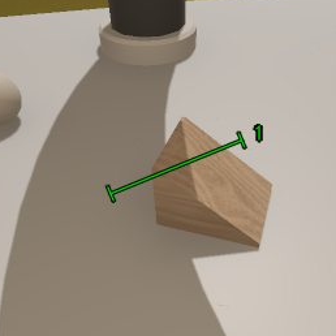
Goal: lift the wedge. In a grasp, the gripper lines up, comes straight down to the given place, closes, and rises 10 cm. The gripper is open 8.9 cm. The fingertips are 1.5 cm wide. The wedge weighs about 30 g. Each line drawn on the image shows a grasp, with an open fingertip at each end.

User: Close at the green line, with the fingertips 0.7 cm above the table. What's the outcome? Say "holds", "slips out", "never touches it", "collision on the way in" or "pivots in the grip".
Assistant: slips out
